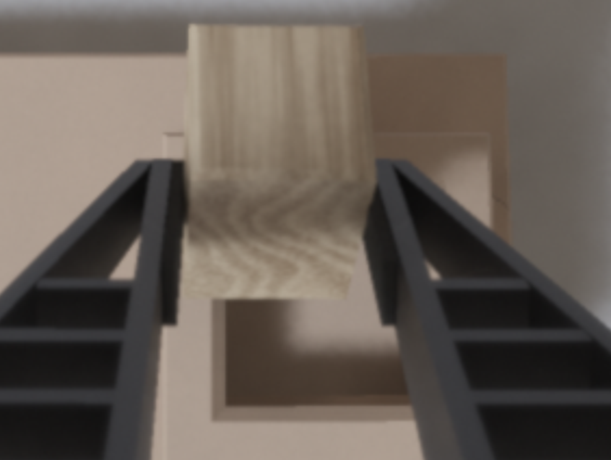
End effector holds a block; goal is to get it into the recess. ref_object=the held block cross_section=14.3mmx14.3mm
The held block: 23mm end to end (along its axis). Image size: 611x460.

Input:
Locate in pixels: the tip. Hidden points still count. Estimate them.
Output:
x=261, y=228
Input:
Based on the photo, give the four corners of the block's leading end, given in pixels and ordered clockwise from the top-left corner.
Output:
x=189, y=164, x=329, y=165, x=337, y=295, x=190, y=294
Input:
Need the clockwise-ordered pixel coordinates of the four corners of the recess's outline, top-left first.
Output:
x=224, y=194, x=431, y=193, x=436, y=406, x=225, y=407
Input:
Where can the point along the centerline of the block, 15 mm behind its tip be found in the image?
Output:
x=273, y=147
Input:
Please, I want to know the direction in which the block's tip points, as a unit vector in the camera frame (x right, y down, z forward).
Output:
[-0.04, 0.57, 0.82]
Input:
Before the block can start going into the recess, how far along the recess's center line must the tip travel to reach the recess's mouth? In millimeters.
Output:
Can't tell exactly when looking along the axis: probably 0 to 8 mm. A side view would help.
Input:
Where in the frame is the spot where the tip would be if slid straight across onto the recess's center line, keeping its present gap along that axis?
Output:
x=332, y=300
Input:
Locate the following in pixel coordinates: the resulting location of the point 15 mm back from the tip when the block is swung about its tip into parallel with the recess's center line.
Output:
x=269, y=225
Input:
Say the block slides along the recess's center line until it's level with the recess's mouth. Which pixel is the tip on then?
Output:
x=260, y=228
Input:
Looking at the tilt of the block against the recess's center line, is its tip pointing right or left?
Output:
Left
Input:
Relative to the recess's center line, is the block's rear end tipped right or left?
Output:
Right
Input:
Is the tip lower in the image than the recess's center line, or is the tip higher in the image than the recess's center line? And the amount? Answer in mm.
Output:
6.5 mm higher
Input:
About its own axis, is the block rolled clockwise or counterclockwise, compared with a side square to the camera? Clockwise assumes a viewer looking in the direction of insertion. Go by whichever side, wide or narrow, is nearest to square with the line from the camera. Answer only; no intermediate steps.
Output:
Counterclockwise
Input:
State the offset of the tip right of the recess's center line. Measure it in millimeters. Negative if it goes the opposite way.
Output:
-6.4
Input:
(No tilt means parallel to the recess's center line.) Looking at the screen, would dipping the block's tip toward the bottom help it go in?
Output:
No
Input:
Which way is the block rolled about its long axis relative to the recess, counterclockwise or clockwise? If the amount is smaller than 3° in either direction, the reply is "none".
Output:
none
